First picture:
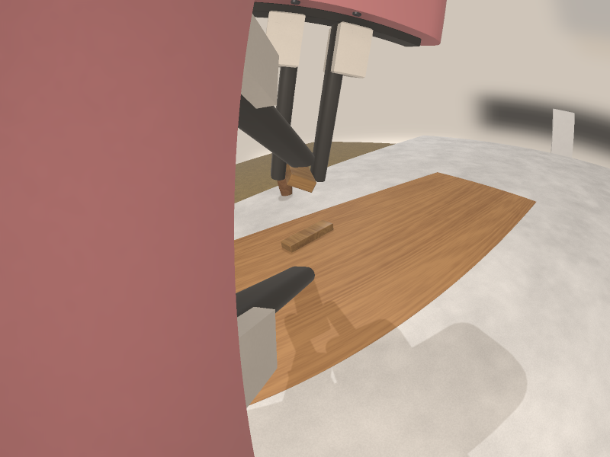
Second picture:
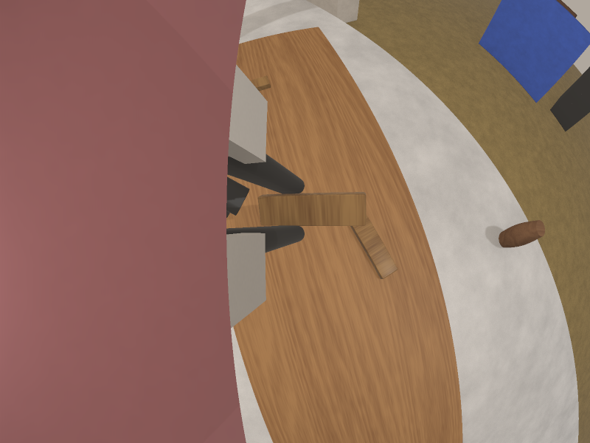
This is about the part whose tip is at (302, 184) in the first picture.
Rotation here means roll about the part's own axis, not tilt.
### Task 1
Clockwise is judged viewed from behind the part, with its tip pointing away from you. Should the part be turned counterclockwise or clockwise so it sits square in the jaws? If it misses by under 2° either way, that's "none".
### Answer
Clockwise

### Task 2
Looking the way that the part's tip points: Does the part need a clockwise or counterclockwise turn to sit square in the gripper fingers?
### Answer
Clockwise

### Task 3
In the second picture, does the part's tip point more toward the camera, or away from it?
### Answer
Away

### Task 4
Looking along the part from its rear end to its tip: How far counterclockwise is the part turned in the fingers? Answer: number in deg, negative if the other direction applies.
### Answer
17.0

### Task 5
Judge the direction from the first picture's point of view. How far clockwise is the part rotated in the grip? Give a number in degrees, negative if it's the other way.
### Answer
17.0
